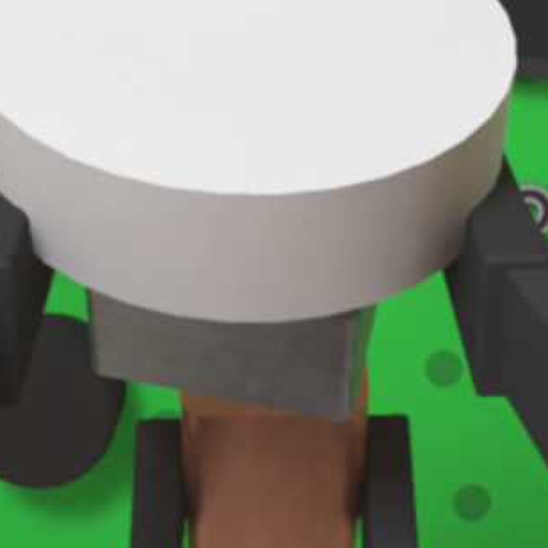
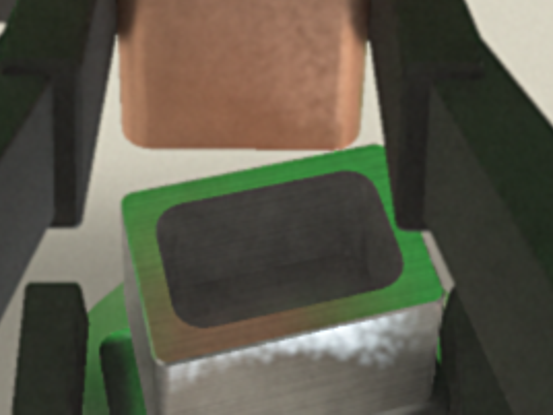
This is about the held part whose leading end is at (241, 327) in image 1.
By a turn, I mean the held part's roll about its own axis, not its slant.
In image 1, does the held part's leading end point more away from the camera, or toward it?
Away

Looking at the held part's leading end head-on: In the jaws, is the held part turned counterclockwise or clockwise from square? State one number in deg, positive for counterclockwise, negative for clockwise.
14.5

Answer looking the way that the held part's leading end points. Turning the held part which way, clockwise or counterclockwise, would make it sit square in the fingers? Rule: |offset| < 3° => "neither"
Counterclockwise

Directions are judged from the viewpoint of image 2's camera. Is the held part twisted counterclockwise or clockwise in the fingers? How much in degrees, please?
Counterclockwise, 14.5°

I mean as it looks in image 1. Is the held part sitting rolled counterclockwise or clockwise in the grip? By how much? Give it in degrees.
Clockwise, 14.5°
